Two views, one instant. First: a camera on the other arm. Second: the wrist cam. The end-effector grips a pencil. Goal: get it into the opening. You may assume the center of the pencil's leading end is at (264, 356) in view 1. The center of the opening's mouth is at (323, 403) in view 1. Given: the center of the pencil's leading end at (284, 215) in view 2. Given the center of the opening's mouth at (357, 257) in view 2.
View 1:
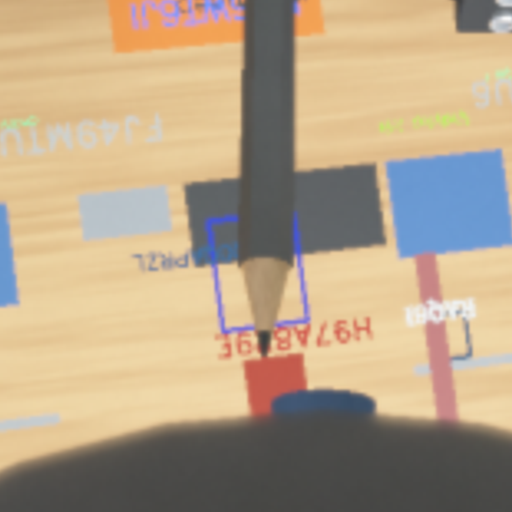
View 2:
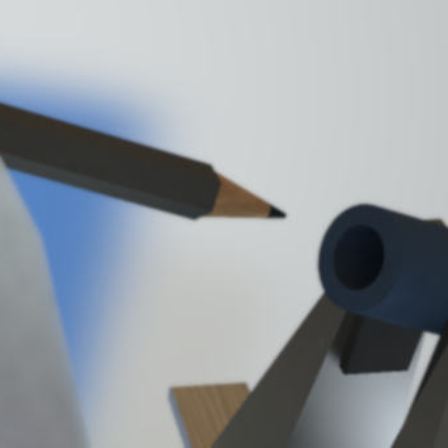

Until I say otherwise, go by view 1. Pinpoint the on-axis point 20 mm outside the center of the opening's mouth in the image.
(323, 278)
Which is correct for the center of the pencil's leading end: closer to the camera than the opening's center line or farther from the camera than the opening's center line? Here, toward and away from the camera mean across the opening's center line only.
Closer
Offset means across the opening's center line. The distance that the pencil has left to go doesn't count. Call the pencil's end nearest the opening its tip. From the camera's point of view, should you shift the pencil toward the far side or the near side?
The far side
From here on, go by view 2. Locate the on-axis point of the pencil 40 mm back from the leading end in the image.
(47, 147)
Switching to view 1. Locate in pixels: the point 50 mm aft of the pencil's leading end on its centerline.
(269, 63)
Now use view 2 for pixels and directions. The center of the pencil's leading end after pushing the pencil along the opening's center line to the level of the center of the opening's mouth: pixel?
(321, 226)
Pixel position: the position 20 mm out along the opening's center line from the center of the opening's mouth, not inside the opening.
(238, 223)
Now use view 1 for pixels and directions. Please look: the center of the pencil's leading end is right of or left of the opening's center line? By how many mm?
Left, 8.9 mm
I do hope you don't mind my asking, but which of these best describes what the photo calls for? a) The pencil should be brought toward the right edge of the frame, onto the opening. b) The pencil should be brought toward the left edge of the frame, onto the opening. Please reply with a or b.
a
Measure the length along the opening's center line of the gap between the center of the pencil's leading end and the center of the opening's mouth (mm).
6.7 mm
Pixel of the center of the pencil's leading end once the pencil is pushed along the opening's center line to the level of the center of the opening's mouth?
(263, 399)
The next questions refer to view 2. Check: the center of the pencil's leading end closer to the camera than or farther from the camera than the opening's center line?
Farther
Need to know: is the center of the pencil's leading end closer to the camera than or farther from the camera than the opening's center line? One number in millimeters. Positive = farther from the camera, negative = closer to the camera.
8.7
